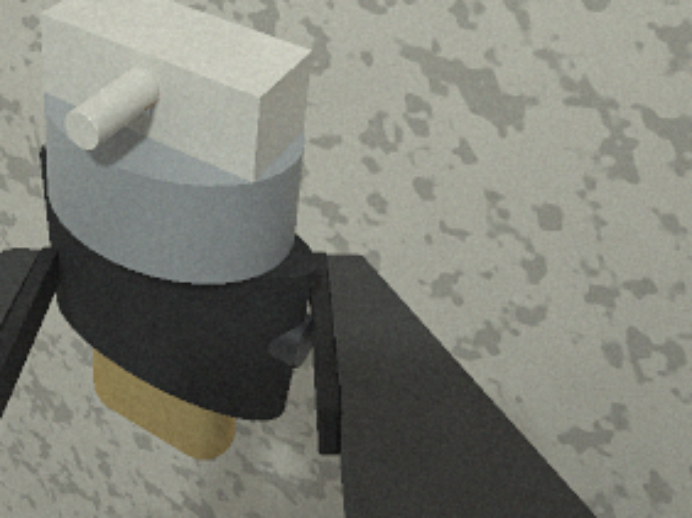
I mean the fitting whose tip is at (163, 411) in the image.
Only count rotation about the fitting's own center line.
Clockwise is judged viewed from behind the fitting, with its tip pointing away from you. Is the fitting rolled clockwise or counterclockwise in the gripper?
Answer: Clockwise
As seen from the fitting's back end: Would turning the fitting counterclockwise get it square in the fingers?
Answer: Yes
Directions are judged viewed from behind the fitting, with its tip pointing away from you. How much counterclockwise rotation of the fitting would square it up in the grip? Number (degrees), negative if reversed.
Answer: 29.2
